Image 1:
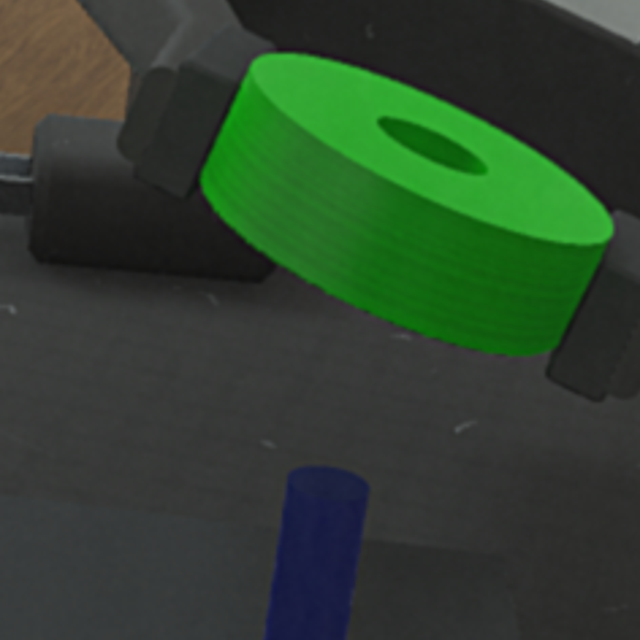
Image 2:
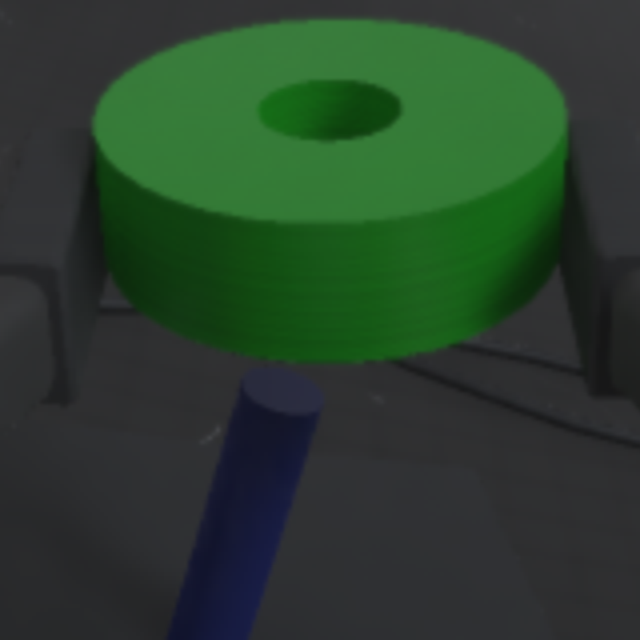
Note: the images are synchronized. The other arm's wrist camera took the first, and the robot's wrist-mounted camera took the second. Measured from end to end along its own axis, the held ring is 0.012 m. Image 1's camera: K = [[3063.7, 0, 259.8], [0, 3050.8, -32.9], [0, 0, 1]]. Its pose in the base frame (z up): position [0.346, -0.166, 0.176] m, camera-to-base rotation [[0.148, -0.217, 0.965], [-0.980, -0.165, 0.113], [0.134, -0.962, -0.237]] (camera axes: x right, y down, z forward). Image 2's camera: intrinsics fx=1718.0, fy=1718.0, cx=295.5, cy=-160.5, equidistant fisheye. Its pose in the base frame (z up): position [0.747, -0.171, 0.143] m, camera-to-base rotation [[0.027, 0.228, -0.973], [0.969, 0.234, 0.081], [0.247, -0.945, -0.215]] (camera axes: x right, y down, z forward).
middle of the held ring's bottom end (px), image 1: (379, 256)
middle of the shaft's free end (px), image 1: (328, 482)
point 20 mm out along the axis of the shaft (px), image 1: (359, 282)
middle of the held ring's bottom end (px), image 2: (332, 240)
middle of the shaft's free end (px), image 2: (282, 390)
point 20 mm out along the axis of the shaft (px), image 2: (339, 198)
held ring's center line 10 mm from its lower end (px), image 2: (330, 131)
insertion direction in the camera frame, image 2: [-0.25, 0.95, 0.21]
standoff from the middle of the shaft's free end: 19.9 mm
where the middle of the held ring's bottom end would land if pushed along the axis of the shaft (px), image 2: (273, 438)
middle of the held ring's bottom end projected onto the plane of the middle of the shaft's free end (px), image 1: (350, 451)
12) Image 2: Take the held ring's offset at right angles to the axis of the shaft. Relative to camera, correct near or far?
Far
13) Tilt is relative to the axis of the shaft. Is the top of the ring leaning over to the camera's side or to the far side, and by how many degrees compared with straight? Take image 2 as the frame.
To the camera's side, 6 degrees.
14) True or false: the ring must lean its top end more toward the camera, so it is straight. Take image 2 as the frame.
False
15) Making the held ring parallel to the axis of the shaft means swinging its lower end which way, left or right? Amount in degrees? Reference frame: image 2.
left, 15°
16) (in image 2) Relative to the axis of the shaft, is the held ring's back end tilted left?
yes
